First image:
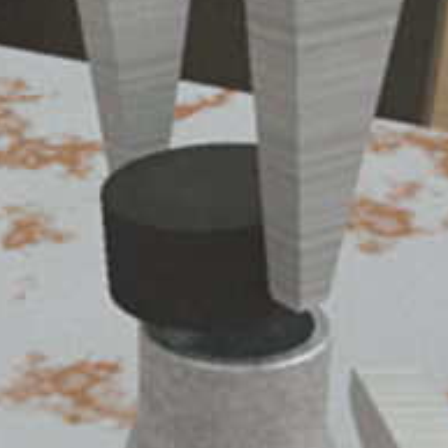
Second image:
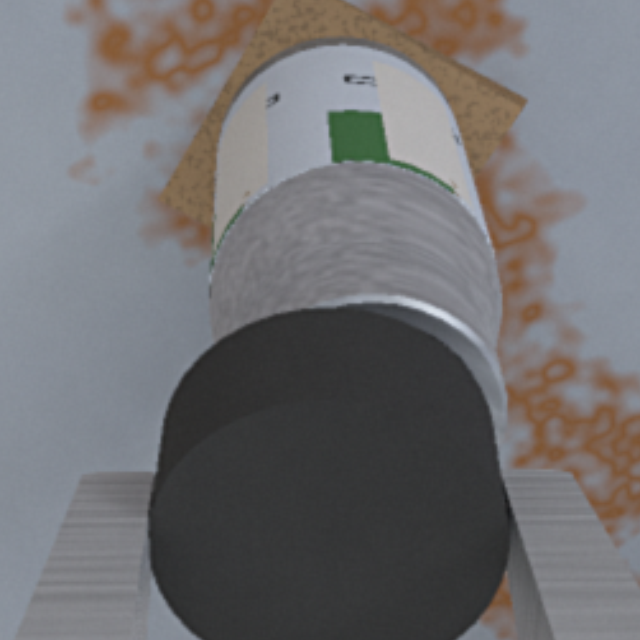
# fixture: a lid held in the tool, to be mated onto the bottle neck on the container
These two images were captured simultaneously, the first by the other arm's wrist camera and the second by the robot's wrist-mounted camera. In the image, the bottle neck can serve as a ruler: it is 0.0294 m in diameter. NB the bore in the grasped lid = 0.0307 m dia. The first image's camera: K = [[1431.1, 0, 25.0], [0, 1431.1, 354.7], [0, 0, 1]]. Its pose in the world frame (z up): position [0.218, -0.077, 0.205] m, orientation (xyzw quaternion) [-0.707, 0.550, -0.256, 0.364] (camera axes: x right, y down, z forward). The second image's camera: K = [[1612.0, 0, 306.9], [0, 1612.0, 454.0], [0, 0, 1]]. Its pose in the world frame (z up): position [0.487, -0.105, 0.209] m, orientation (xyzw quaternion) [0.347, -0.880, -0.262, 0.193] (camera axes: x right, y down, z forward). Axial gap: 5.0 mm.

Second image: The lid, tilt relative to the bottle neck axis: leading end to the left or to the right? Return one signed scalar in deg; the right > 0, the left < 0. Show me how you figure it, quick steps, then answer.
Leading end at (328,449)
10 mm back along its center line: (328,509)
If it were straight, that would be at (331,504)
The difference has a component of 4.0 px to the left
At about 10.37 px/mm, that's 4.0 / 10.37 = 0.4 mm
Its tail end leans asin(0.4 / 10) = 2° that way, so its leading end points to the right
Answer: 2

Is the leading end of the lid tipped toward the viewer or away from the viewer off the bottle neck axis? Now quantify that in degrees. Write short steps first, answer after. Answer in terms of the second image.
If it were straight, the lid would be seen about 32° from end-on
It's seen about 36° from end-on
Its tail end leans 36 - 32 = 4° away from the viewer, so its leading end points toward the viewer
Answer: Toward, 4°

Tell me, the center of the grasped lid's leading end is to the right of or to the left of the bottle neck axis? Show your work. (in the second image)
Leading end at (328,449), bottle neck at (368,423)
Gap along the axis ≈ 5.0 mm
Pushed straight on, it lands at (326,423)
Its miss has a component of 41.7 px to the left
Scale that way ≈ 9.59 px/mm
Offset = 41.7 / 9.59 = 4.3 mm
Answer: Left
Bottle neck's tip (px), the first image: (235,321)
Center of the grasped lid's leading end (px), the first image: (218,281)
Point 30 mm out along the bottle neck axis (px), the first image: (241,134)
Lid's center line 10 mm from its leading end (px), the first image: (215,221)
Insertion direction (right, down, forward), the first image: [0.04, 0.88, 0.47]
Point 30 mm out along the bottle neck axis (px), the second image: (387,599)
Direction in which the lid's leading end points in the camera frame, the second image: [0.01, -0.59, 0.81]
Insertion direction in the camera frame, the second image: [-0.03, -0.54, 0.84]
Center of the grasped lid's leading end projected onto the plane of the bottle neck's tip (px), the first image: (217,310)

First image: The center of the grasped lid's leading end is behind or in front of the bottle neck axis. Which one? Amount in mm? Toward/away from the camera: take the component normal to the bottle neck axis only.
Behind, 3.5 mm

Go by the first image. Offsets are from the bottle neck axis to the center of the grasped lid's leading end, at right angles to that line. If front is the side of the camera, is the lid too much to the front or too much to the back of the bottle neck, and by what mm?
Too much to the back, 3.5 mm.
